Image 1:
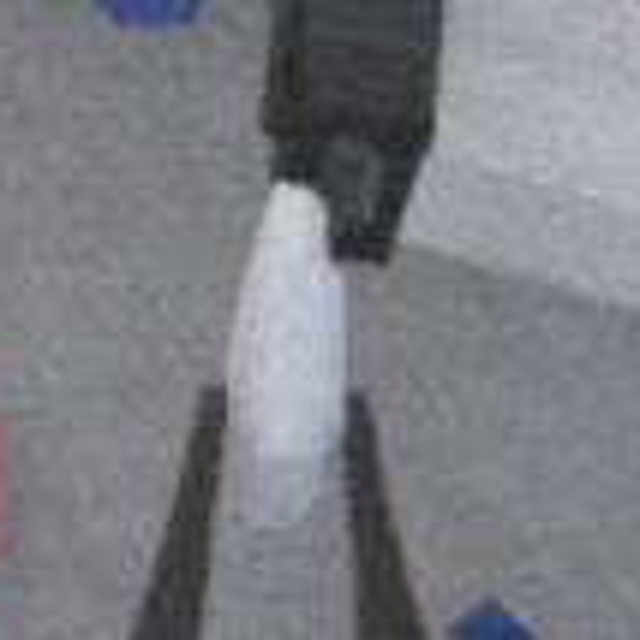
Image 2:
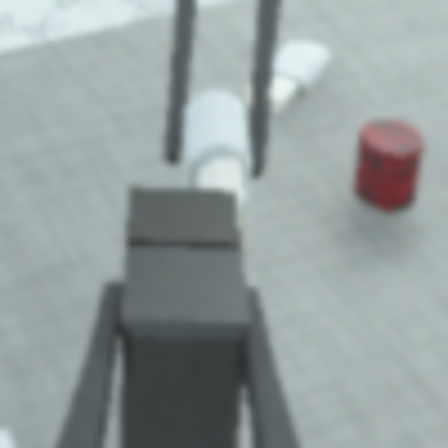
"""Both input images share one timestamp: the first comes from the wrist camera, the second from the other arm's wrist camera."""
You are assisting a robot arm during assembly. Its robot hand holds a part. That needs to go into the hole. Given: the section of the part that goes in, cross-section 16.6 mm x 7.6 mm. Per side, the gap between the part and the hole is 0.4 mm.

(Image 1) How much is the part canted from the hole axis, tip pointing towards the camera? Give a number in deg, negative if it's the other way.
0

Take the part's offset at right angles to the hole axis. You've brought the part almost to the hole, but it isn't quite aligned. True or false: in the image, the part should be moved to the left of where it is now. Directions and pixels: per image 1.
False

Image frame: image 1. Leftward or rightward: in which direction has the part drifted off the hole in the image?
Leftward
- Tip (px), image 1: [288, 231]
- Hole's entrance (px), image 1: [347, 188]
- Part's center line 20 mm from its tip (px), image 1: [284, 332]
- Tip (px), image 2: [222, 239]
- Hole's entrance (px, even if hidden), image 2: [179, 256]
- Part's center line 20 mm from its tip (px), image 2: [218, 186]
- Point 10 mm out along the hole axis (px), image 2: [178, 226]
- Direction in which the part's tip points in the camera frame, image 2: [-0.03, 0.56, -0.83]
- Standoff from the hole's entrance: 9.1 mm
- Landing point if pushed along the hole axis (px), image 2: [224, 266]
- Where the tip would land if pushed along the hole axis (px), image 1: [289, 190]
